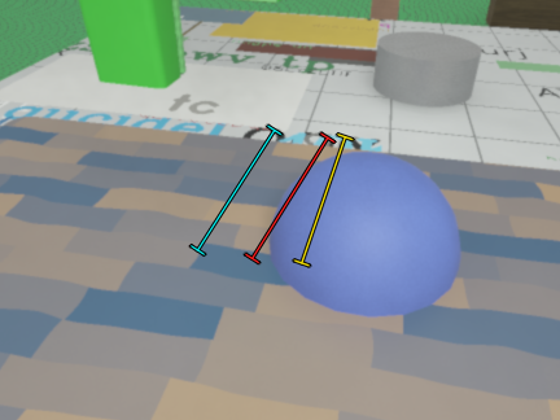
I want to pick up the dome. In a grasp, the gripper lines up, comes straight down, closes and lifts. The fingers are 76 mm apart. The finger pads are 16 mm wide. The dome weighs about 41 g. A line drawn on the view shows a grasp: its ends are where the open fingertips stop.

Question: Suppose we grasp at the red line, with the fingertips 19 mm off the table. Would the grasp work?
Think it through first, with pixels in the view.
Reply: Open fingertips: (252, 258) and (327, 137)
Way in: clear.
The fingers overlap it by 9 mm from their tips.
They meet a corner or a slope.
That's too steep for friction to hold.
Answer: No
